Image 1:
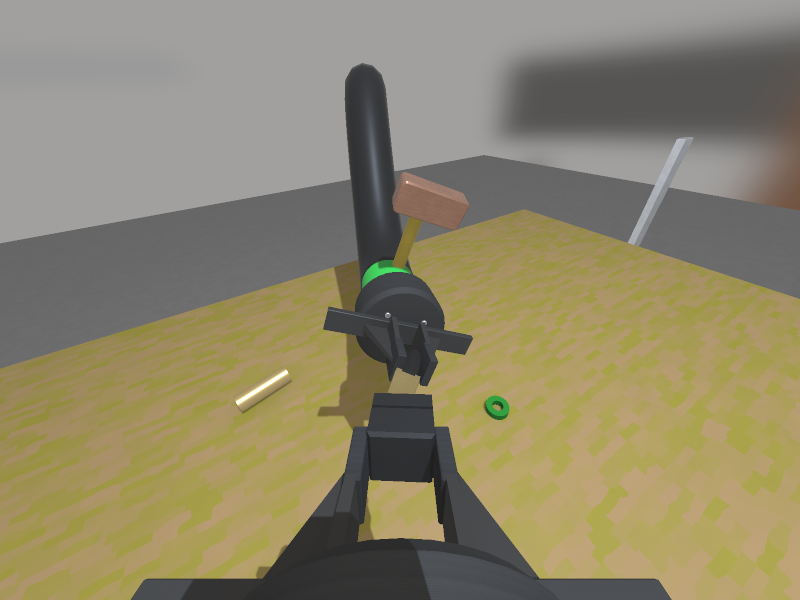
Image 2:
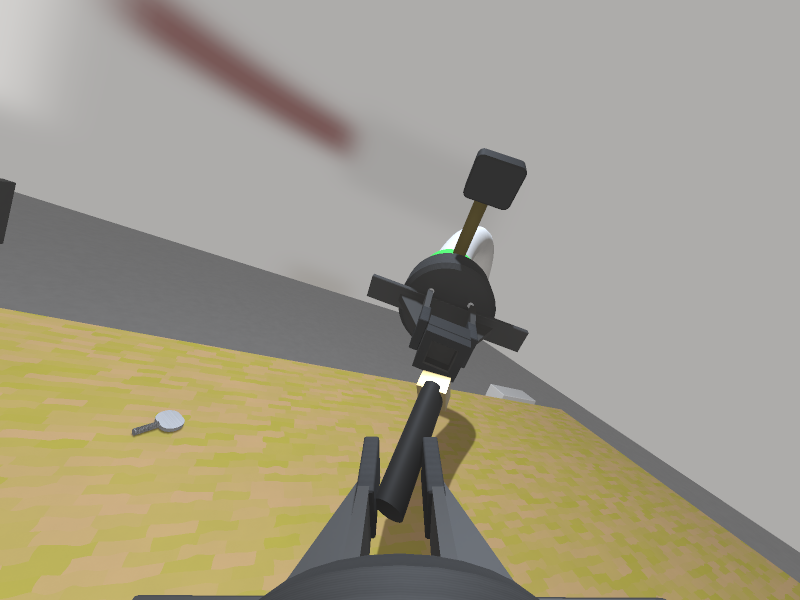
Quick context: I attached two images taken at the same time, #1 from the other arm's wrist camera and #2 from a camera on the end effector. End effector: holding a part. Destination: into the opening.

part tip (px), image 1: (402, 389)
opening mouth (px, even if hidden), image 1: (402, 416)
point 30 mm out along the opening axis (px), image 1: (404, 377)
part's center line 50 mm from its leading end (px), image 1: (411, 365)
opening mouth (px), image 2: (440, 357)
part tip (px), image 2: (437, 382)
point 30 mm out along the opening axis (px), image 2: (434, 389)
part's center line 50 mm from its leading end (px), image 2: (399, 482)
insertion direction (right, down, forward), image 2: [0.22, -0.34, 0.91]
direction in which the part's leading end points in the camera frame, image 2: [0.40, -0.56, 0.72]
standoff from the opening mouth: 22 mm
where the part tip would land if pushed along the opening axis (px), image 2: (440, 359)
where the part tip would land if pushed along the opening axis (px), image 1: (400, 418)
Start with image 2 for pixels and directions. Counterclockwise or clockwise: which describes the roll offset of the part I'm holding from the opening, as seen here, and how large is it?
Counterclockwise, 18°.
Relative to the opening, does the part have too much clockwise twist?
No.
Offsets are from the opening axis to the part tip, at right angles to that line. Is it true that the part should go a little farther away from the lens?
No
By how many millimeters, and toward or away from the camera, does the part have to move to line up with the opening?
2 mm toward the camera.
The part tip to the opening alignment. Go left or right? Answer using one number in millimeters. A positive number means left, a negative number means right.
1
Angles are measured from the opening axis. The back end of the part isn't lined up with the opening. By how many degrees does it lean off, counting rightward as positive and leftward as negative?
-10°
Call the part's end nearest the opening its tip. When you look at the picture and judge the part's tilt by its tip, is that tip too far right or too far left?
The tip is too far right.
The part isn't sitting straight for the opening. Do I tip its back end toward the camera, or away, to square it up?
Toward
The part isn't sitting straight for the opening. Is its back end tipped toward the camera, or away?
Away
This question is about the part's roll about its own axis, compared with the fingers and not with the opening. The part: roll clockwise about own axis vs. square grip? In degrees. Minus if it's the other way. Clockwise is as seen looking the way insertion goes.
-6
